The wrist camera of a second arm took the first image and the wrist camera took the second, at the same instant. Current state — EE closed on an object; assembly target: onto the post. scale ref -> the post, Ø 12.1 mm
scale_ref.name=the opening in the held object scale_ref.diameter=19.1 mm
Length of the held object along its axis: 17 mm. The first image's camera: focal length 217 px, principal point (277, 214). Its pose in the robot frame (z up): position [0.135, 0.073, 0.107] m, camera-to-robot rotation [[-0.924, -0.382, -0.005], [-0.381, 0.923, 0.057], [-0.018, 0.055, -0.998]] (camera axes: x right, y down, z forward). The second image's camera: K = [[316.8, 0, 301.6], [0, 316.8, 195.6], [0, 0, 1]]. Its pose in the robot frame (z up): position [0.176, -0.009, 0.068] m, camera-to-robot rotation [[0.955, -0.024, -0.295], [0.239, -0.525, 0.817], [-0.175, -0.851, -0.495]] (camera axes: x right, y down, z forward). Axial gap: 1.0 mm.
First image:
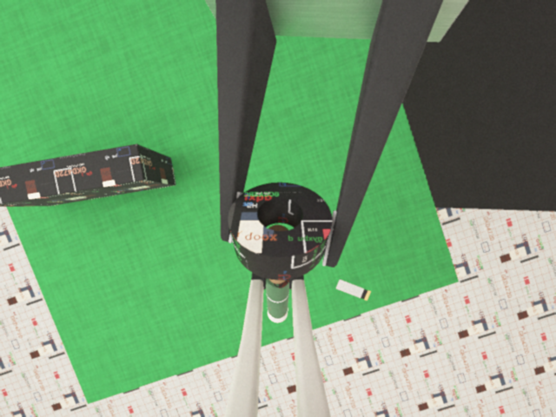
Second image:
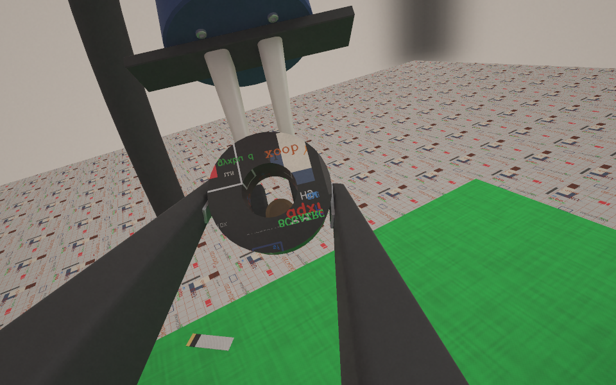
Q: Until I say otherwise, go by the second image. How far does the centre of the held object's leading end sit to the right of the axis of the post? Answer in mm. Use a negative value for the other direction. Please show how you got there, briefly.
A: Leading end at (274, 199), post at (280, 212)
Gap along the axis ≈ 1.0 mm
Pushed straight on, it lands at (274, 200)
Its miss has a component of 5.7 px to the left
Scale that way ≈ 2.54 px/mm
Offset = 5.7 / 2.54 = 2.2 mm
=> -2.2
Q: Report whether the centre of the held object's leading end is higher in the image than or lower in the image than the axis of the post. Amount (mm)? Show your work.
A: Leading end at (274, 199), post at (280, 212)
Gap along the axis ≈ 1.0 mm
Pushed straight on, it lands at (274, 200)
Its miss has a component of 12.3 px toward the top of the picture
Scale that way ≈ 2.5 px/mm
Offset = 12.3 / 2.5 = 4.9 mm
=> 4.9 mm higher
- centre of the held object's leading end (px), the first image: (279, 238)
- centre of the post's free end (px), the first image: (277, 231)
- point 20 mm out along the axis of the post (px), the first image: (277, 200)
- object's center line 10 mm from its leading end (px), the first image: (279, 224)
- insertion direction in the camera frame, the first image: [0.00, 0.70, 0.71]
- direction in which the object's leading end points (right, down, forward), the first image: [0.00, 0.70, 0.71]
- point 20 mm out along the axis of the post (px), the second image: (275, 202)
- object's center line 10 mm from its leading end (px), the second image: (271, 194)
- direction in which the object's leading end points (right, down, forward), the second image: [0.02, 0.22, 0.98]
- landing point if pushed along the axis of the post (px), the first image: (279, 239)
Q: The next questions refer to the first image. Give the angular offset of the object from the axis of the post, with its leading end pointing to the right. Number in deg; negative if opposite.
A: 0
